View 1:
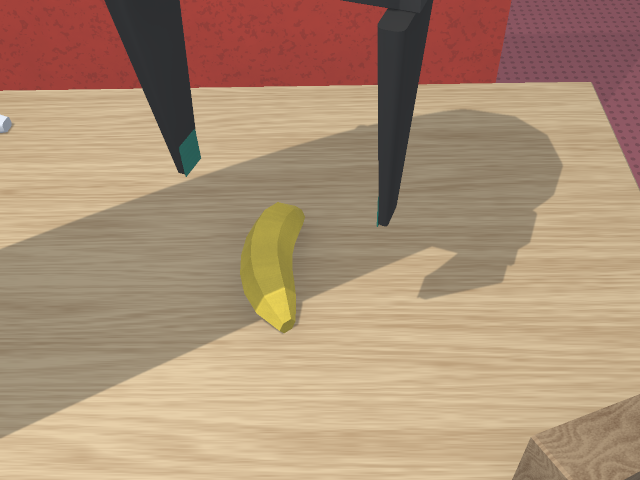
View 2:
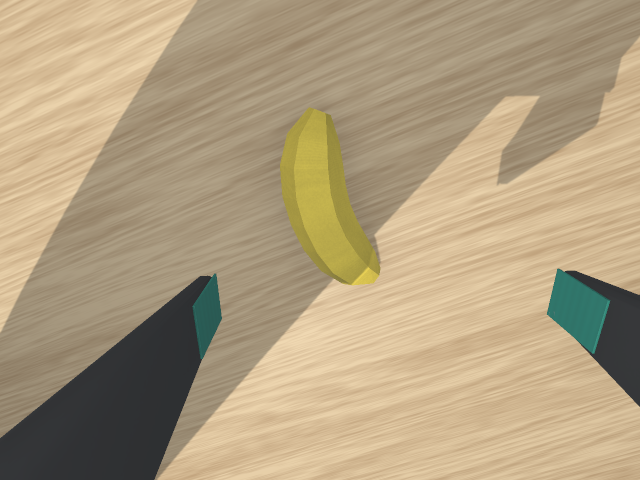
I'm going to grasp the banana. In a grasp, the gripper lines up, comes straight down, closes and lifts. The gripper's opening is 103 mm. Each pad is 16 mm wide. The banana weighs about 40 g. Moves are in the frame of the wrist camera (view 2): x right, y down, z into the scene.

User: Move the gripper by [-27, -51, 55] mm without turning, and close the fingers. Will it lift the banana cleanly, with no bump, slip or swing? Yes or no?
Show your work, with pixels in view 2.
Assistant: Open fingertips: [196, 169] and [416, 166]
Their height above the table: 10 mm
Way in: clear.
The fingers overlap it by 16 mm from their tips.
Width at the pads: 29 mm
Once gripped, the pads press on it about 5° from head-on.
Weight: about 40 g
Center of mass: [326, 212], 22 mm horizontally from the middle of where it's gripped
The pads can hold that.
Answer: Yes

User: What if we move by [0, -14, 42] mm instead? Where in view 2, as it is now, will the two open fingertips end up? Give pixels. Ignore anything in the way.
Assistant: [247, 247] and [486, 243]

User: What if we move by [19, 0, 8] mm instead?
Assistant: [281, 292] and [591, 288]

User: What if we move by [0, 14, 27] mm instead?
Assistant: [239, 321] and [505, 318]
